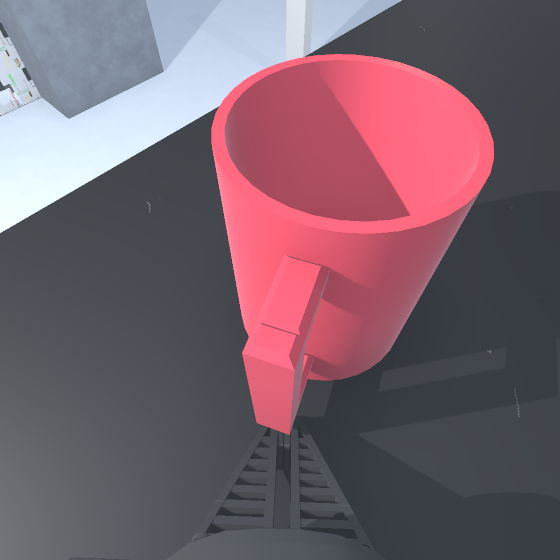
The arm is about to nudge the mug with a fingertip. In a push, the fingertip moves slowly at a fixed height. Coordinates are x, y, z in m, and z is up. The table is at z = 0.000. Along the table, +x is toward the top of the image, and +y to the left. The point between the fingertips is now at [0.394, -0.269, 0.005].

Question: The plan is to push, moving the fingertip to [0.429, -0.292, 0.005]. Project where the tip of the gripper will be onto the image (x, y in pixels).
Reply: [336, 342]

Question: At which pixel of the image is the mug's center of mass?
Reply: [325, 261]

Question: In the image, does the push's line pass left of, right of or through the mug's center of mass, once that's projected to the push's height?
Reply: Right of it

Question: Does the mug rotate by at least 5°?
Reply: Yes.
